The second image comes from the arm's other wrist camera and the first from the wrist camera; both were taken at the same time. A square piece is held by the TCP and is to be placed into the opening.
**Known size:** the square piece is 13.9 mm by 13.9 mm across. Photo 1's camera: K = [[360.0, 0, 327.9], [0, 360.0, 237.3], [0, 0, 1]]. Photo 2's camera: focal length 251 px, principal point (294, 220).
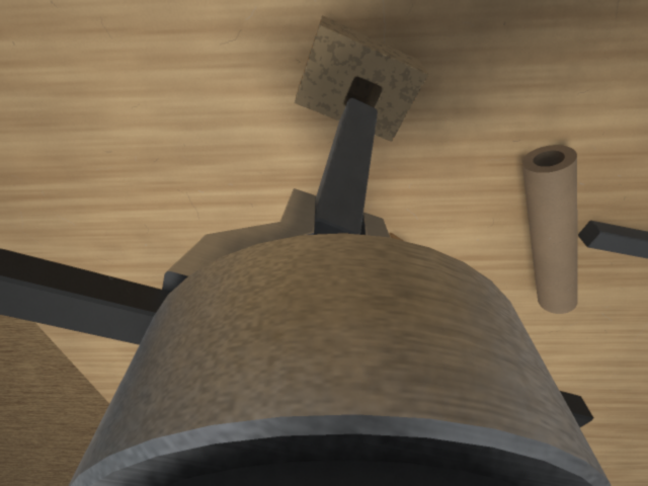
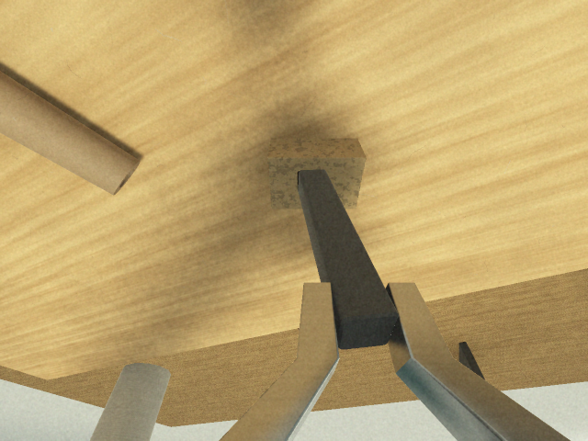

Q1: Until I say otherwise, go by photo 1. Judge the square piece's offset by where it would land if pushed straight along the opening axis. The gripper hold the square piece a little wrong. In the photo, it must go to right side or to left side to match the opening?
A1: Right side

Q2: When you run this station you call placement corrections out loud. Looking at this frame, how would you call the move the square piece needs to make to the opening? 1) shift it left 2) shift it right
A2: 2

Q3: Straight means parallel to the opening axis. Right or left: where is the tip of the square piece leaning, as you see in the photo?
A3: right

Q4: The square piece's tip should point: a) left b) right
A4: a

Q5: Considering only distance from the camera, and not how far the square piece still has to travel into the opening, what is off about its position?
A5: It is too far from the camera

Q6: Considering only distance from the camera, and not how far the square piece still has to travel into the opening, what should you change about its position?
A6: Move it closer to the camera

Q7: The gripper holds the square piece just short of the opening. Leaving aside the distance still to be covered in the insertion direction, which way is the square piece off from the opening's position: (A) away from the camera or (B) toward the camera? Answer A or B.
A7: A

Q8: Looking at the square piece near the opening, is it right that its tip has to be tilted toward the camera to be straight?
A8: No

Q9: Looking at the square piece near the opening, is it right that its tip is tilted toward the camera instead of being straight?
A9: Yes
